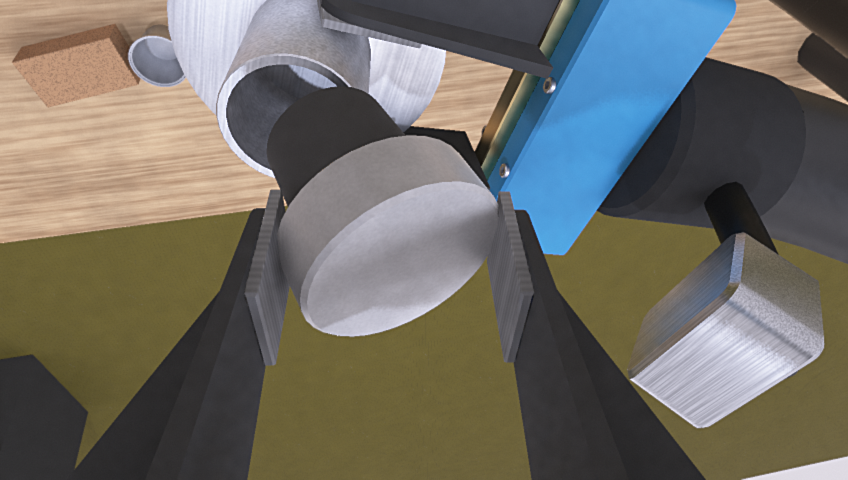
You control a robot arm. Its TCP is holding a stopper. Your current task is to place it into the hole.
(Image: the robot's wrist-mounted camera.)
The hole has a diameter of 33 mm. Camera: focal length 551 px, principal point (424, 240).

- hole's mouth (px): (292, 124)
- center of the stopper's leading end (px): (328, 141)
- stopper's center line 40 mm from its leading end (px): (403, 261)
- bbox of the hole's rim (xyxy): [226, 64, 356, 175]
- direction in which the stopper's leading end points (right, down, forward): [-0.47, -0.71, 0.53]
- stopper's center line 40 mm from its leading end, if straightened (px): (310, 259)
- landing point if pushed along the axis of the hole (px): (331, 117)
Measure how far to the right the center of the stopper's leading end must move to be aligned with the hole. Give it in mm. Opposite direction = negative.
-9
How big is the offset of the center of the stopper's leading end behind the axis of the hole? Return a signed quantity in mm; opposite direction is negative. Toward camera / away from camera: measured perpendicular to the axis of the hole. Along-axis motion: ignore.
-5
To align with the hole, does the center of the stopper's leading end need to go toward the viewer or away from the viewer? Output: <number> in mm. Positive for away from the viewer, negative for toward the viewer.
5
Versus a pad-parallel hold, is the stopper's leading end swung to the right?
no
